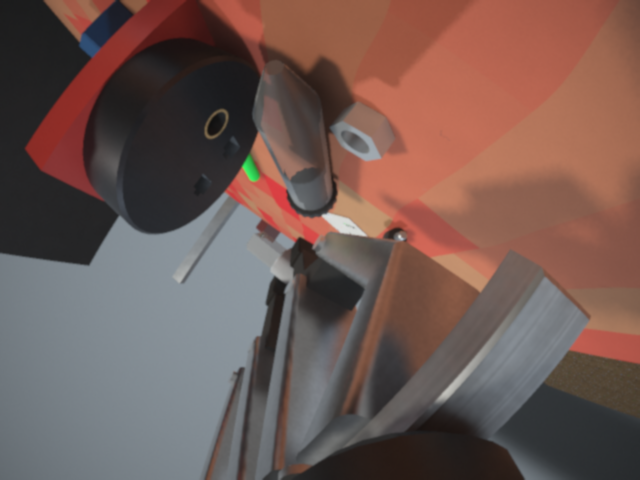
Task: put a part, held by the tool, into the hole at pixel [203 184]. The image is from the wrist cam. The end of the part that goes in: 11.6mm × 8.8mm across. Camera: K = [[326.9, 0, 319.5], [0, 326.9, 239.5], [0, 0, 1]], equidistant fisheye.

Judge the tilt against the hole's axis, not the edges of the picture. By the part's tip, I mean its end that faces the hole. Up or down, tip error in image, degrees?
Up 3°

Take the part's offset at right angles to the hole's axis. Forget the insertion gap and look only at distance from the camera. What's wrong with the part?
Too far from the camera.

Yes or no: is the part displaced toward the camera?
No

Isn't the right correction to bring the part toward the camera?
Yes

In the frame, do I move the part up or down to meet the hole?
up

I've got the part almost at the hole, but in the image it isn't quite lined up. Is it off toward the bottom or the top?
bottom
